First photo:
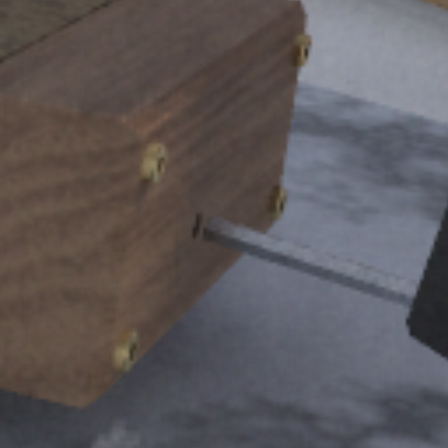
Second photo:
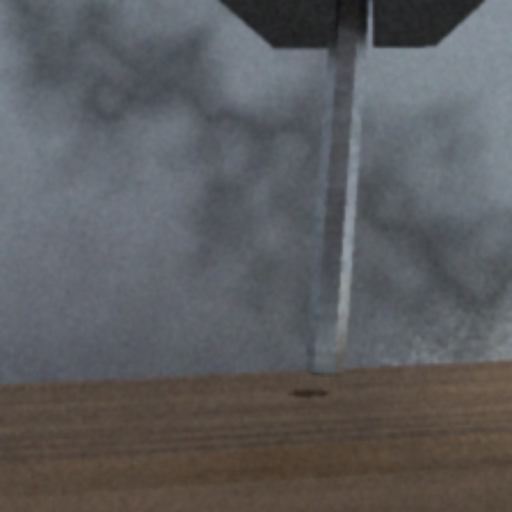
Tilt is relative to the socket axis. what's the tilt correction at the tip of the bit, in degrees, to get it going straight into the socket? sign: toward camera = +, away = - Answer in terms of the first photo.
+4°
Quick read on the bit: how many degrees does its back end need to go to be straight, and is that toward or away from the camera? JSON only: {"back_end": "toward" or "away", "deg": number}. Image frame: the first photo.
{"back_end": "away", "deg": 4}
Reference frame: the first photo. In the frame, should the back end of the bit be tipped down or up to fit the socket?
up
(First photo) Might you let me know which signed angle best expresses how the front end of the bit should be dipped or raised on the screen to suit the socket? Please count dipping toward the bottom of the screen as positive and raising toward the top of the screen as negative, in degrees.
+5°
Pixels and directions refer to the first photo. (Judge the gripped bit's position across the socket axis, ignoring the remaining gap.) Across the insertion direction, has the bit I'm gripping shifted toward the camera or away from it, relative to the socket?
It has shifted toward the camera.
